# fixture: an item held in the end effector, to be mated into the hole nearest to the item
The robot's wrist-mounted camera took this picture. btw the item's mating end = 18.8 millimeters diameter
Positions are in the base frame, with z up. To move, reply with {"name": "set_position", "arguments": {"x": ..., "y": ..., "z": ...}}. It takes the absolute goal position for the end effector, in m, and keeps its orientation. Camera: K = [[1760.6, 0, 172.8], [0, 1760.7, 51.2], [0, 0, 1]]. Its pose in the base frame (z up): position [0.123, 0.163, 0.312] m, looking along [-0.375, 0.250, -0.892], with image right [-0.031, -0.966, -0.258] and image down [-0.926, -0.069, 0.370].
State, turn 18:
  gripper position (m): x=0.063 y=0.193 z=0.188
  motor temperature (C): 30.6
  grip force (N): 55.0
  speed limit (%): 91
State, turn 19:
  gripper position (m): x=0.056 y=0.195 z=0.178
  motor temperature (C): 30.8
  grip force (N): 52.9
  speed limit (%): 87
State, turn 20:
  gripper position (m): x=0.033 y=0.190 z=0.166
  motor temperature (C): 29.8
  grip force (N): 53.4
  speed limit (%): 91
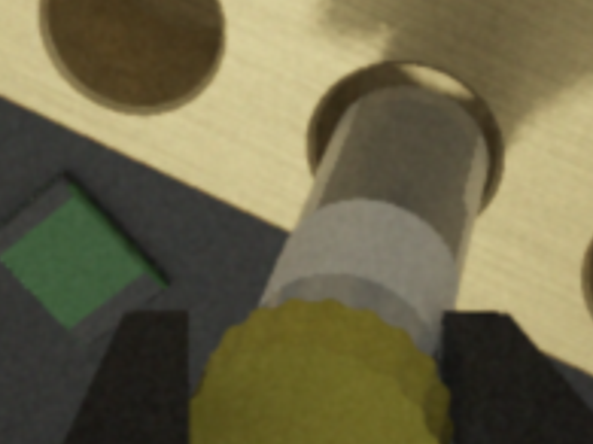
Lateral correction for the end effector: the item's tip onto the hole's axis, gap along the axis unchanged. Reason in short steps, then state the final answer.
Now at x=0.033 y=0.190 z=0.166
Move by x=-0.001 y=0.001 z=0.000
x: 0.033 - 0.001 = 0.032
y: 0.190 + 0.001 = 0.191
z: 0.166 + 0.000 = 0.166
Answer: {"name": "set_position", "arguments": {"x": 0.032, "y": 0.191, "z": 0.166}}
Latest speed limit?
91%
